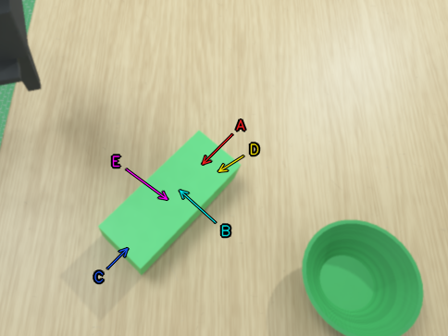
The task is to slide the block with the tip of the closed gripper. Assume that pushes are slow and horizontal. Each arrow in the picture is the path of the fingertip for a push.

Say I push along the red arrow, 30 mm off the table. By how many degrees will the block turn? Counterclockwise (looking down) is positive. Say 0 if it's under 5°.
0
